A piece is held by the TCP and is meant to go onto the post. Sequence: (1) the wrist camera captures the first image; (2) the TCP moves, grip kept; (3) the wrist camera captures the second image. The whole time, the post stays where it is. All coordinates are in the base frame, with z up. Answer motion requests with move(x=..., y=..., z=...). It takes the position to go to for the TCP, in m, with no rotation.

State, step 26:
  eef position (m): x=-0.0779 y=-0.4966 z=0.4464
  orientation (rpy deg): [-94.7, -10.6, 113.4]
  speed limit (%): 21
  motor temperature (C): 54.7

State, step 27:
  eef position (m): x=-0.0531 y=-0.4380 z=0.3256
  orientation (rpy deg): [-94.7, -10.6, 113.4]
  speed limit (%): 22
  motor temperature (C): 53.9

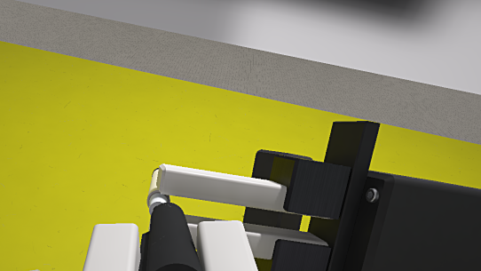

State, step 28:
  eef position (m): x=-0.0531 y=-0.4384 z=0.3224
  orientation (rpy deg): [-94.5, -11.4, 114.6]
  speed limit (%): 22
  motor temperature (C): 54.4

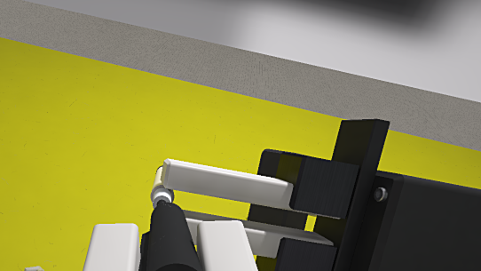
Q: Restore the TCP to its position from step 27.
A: move(x=-0.0531, y=-0.4380, z=0.3256)
